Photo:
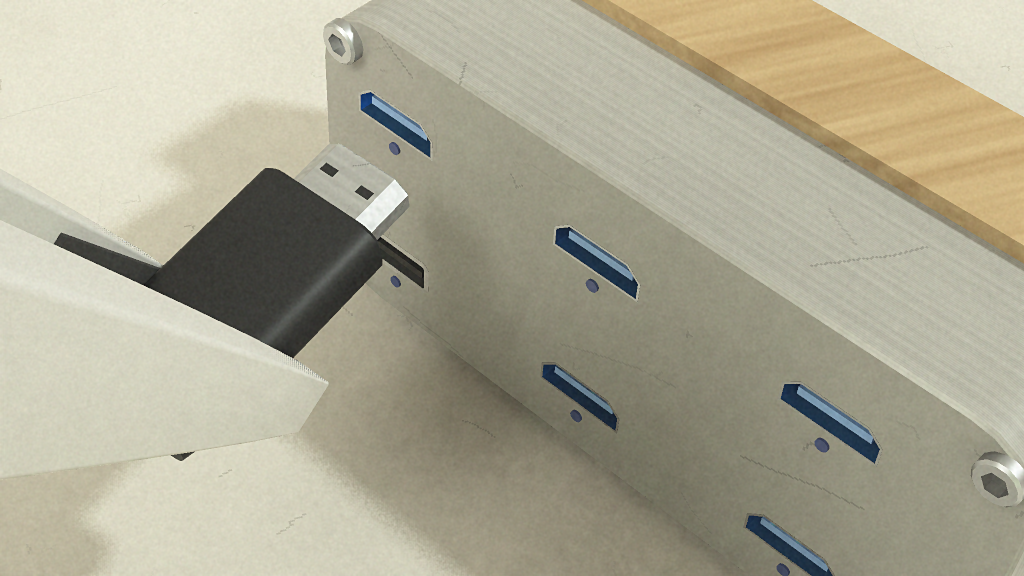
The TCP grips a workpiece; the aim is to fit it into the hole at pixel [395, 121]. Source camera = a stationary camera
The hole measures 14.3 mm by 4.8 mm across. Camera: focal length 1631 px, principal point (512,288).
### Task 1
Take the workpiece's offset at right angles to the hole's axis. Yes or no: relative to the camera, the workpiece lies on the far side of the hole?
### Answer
No

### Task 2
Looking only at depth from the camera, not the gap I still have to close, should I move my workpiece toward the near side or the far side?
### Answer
Toward the far side.

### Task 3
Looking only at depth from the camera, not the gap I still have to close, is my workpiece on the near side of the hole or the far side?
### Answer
It's on the near side.

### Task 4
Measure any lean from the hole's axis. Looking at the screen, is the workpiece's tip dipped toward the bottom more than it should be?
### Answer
No

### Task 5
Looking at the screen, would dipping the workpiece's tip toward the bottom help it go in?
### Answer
Yes

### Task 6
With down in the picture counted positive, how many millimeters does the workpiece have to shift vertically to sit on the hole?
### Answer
-3.7 mm

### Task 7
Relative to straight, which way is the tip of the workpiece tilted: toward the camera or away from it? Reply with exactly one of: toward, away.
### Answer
toward

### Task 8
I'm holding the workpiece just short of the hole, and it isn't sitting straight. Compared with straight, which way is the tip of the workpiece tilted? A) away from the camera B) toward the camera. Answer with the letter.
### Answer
B

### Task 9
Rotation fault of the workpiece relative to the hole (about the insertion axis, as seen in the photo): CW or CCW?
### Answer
CW

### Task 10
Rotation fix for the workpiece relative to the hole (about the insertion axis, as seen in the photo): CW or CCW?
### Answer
CCW

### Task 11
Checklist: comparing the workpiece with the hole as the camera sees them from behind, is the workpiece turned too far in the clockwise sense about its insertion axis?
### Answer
Yes
